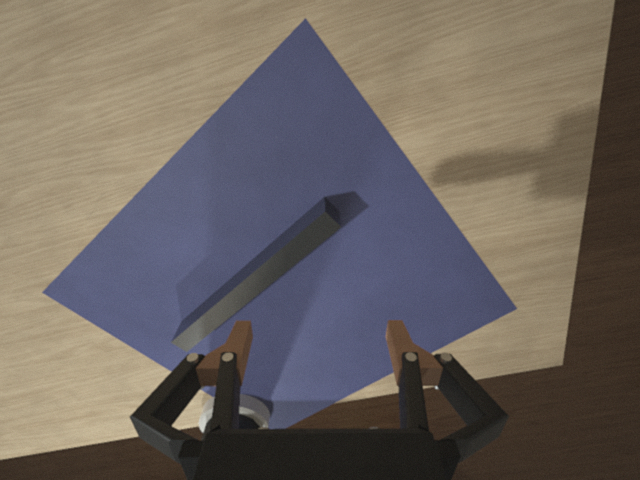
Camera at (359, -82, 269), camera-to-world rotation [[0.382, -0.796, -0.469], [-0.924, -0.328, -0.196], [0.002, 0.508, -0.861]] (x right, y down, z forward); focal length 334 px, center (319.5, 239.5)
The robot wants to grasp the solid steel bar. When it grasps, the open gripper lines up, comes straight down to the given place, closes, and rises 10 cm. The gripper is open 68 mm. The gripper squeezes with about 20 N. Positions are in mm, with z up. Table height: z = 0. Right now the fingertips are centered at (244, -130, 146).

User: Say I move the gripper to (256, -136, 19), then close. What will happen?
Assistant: It slips out as the fingers close.

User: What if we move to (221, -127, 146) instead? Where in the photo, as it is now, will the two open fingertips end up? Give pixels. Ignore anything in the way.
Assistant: (234, 356) and (361, 356)

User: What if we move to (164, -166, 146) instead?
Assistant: (269, 428) and (376, 428)
